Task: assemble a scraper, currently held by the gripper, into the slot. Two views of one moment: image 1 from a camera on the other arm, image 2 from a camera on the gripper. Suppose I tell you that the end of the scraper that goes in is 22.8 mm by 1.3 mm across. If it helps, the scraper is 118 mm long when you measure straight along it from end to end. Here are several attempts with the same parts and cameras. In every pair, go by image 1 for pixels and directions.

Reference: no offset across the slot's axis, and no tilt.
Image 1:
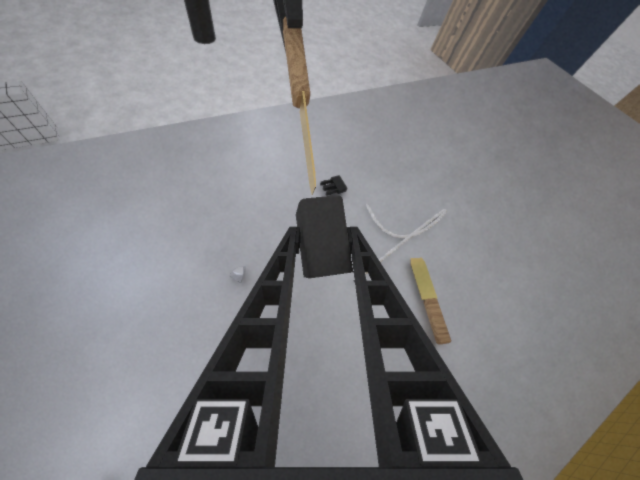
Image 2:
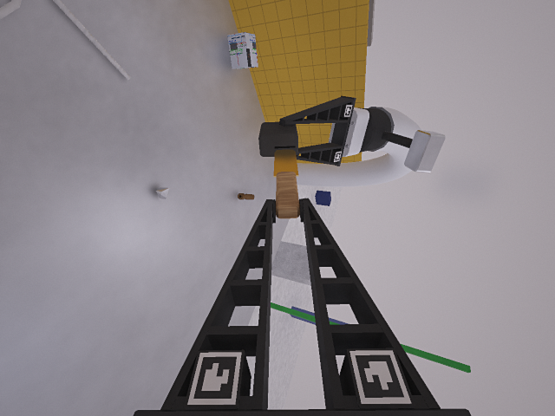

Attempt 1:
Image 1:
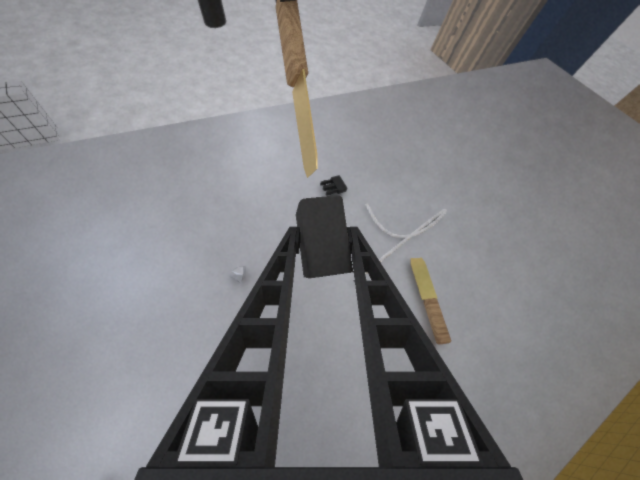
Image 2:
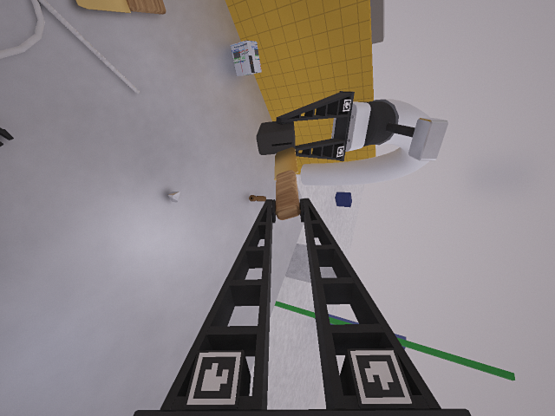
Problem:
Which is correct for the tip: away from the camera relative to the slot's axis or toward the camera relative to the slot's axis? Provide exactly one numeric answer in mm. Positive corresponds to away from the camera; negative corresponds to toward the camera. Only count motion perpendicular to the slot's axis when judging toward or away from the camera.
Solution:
-4.0

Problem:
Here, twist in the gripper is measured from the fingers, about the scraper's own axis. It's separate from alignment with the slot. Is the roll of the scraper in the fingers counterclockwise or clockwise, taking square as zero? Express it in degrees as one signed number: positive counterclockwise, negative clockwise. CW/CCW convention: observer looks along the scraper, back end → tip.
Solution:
+18

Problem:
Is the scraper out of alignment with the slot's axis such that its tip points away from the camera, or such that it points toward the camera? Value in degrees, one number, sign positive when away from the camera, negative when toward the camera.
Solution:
+3

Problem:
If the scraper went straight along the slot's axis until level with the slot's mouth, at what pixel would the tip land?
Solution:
x=315, y=201

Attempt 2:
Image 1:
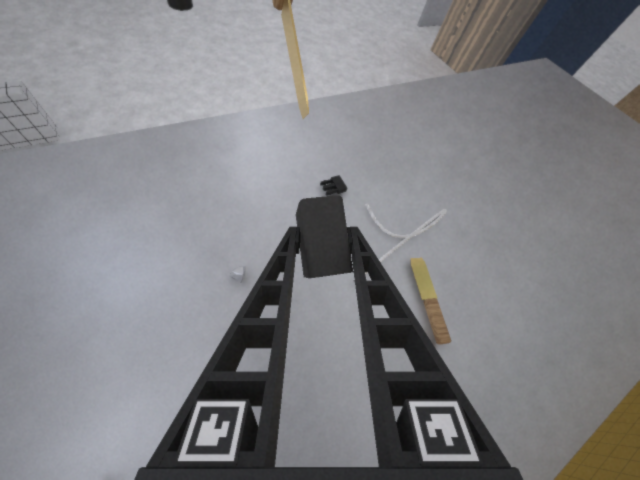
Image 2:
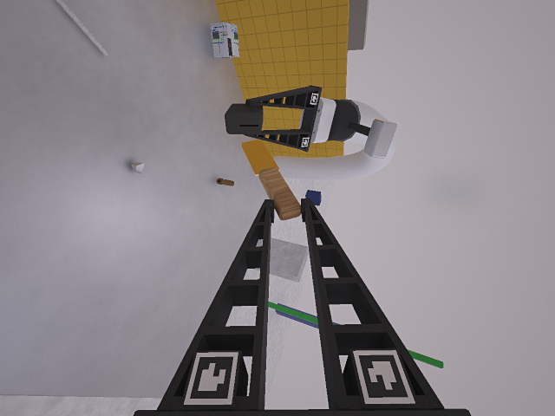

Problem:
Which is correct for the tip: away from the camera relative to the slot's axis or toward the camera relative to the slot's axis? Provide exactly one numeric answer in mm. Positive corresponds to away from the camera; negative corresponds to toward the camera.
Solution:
-7.2

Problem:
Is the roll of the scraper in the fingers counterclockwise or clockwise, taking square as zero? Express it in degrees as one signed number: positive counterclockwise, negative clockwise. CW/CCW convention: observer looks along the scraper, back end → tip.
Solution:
-1

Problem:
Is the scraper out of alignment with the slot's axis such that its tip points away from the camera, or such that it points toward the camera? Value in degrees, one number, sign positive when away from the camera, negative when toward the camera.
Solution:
+21

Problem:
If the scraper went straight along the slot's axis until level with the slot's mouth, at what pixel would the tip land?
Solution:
x=317, y=199

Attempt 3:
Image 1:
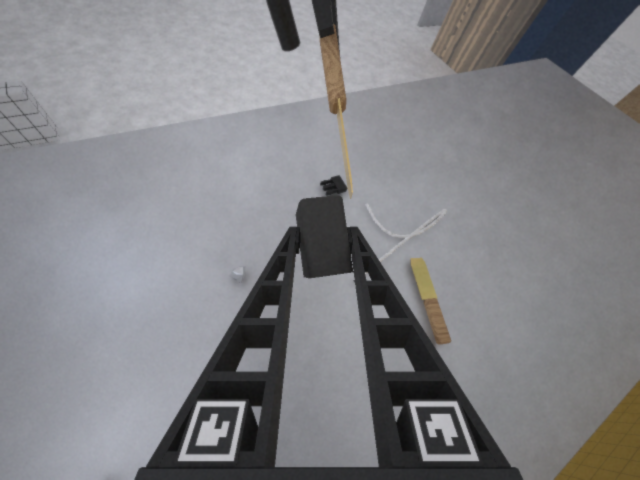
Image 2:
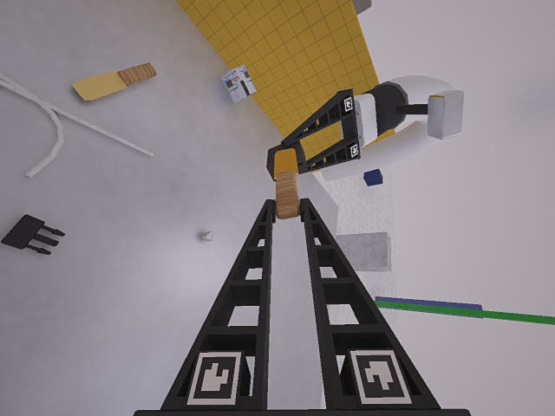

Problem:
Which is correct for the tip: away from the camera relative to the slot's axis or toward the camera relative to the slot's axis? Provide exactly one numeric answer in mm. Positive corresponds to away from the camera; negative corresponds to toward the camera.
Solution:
+5.5

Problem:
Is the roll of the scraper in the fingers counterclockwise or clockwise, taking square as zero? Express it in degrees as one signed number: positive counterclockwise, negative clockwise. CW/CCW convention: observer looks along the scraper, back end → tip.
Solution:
+11

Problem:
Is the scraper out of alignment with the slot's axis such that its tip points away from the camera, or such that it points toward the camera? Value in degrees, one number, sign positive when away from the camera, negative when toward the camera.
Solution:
0

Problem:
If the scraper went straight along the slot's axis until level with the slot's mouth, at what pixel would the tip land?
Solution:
x=351, y=199
